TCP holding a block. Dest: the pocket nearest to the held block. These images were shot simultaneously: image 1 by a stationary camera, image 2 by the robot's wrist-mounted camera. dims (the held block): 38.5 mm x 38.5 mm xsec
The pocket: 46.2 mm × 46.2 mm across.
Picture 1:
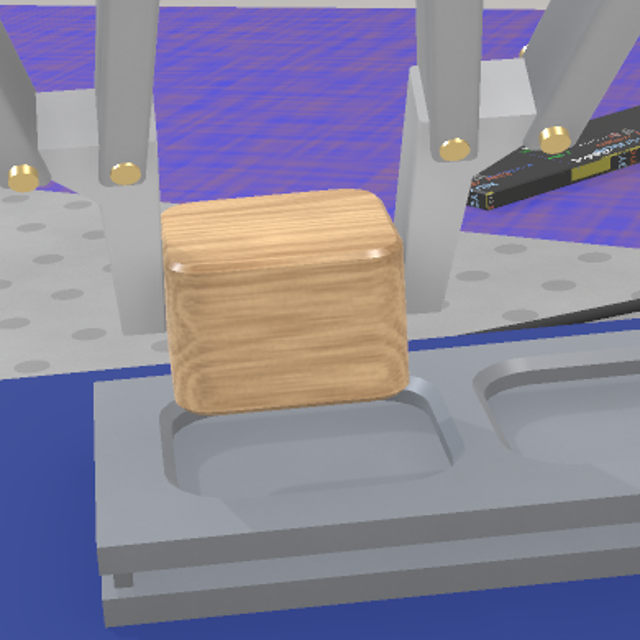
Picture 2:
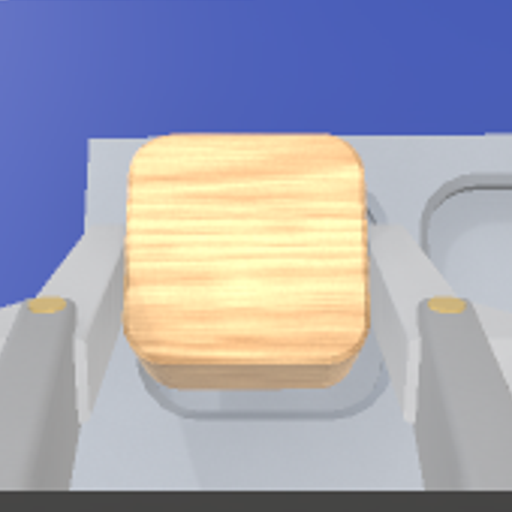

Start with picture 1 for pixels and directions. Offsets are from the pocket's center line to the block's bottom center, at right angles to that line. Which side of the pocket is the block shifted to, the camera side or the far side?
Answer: The camera side, 2.4 mm.

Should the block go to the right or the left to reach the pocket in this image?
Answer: The right
